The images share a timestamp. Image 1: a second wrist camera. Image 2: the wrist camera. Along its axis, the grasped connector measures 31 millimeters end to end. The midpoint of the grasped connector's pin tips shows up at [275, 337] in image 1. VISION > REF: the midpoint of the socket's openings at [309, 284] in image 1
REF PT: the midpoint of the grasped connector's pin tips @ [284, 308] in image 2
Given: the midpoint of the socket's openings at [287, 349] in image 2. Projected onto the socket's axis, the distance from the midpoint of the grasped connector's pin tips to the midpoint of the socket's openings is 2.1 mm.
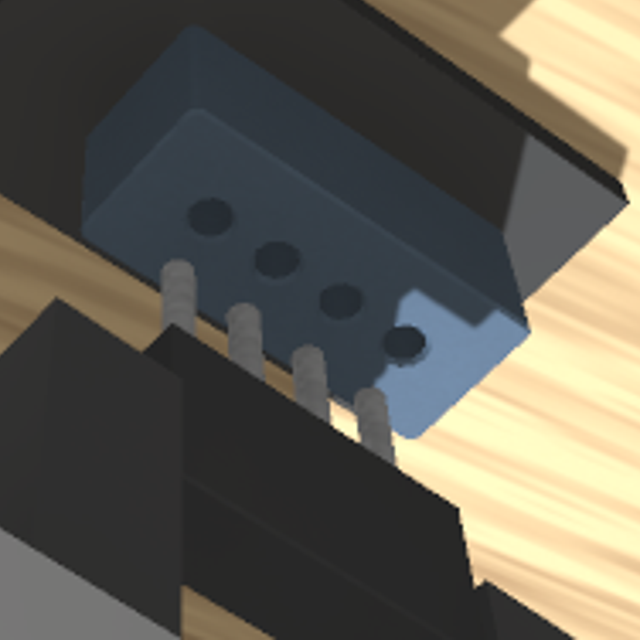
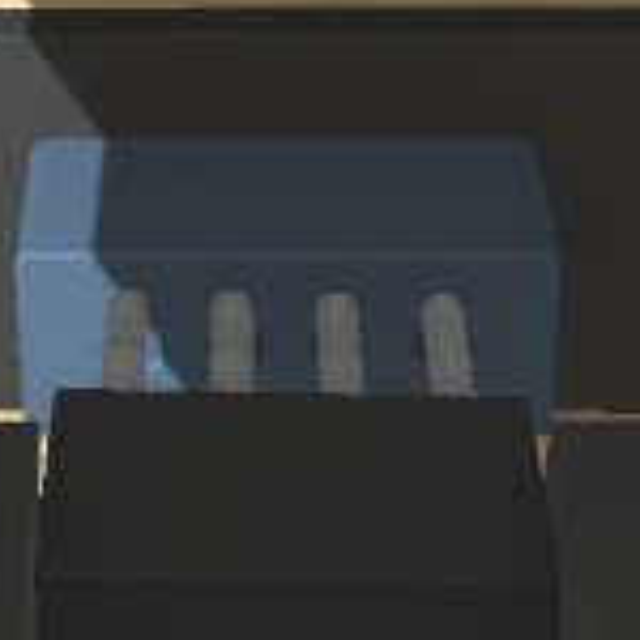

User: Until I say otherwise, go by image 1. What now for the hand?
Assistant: Shift the grasped connector 3.7 mm right and 4.2 mm to the near side. Then push it straight in.
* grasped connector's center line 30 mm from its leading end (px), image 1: [298, 595]
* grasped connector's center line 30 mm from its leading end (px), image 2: [294, 622]
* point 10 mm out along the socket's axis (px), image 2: [290, 441]
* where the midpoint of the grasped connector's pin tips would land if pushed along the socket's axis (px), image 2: [283, 291]
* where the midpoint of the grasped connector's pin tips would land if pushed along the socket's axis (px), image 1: [274, 323]
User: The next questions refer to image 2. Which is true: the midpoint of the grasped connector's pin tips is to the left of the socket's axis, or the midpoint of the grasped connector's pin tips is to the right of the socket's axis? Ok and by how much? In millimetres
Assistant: left, 0.1 mm
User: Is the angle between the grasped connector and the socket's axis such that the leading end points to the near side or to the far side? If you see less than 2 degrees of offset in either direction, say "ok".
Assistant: ok
